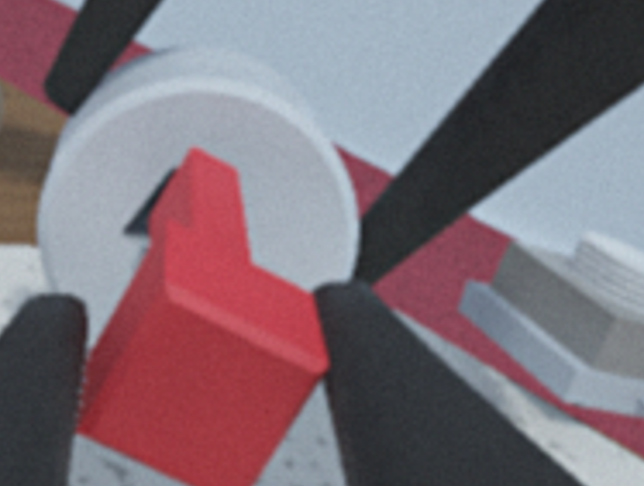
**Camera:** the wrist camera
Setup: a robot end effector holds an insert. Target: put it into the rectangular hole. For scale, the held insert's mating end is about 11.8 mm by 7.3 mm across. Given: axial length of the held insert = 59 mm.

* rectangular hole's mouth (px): [169, 215]
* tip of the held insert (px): [194, 195]
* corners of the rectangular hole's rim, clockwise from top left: [174, 163], [220, 197], [164, 267], [118, 234]
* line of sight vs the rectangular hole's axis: 16°
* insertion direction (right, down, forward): [-0.06, -0.28, 0.96]
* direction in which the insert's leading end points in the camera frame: [-0.04, -0.32, 0.95]
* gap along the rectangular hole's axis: 3.7 mm
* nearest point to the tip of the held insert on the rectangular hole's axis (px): [169, 223]
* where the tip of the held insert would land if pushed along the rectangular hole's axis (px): [193, 188]
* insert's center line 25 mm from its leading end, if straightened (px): [200, 254]

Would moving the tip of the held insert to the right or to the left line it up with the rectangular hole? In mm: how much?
3.5 mm left

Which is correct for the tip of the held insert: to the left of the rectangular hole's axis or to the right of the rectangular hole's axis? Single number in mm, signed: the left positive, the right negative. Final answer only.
-3.5

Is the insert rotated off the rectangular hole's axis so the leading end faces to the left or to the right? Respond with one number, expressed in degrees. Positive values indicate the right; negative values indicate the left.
1

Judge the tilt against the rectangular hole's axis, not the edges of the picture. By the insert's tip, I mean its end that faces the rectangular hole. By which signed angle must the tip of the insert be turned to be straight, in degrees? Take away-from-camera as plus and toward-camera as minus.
+3°

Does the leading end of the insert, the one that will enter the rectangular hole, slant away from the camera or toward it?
toward

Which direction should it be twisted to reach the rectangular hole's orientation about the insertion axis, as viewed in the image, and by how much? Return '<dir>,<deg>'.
clockwise,9

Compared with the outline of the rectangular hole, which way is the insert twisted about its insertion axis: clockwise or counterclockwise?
It's twisted counterclockwise.

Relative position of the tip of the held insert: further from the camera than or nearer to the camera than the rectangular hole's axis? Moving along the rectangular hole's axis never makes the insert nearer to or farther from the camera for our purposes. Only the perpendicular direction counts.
nearer

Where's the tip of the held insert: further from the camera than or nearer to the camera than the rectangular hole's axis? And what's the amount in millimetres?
3.6 mm nearer

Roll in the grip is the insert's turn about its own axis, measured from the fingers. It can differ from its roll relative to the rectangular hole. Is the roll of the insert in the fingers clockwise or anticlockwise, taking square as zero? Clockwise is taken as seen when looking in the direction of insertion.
clockwise
